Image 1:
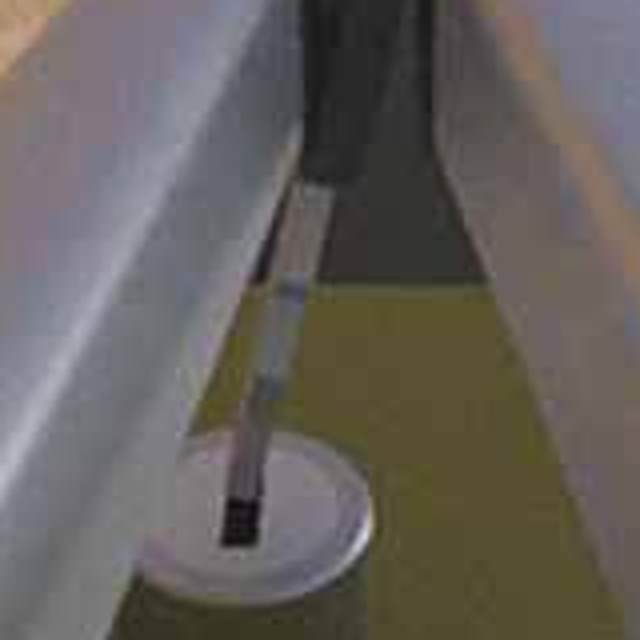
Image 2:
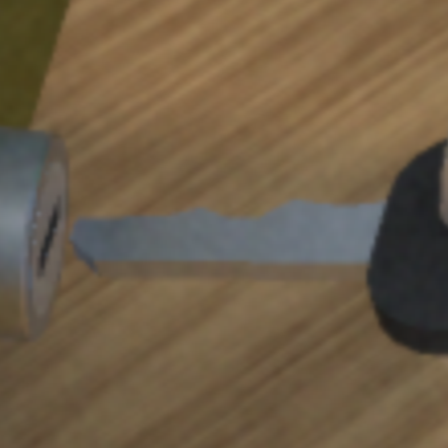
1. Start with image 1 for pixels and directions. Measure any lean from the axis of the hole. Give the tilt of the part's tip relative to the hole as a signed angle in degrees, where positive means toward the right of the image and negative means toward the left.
-13°
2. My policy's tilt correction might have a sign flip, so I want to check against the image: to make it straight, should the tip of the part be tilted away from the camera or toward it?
The tip should be tilted away from the camera.
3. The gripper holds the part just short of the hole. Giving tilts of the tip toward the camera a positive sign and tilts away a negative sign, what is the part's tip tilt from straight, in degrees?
+3°
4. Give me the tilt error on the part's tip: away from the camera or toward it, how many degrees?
Toward the camera, 3°
